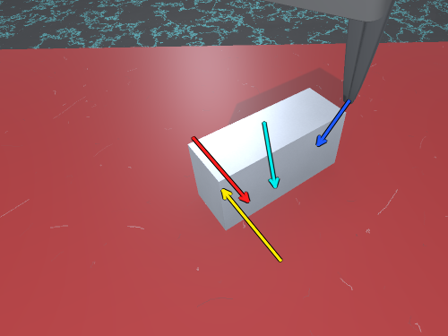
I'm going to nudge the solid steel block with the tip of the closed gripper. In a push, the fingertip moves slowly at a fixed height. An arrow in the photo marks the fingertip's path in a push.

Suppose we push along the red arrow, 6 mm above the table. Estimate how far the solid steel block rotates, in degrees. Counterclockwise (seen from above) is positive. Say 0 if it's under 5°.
38
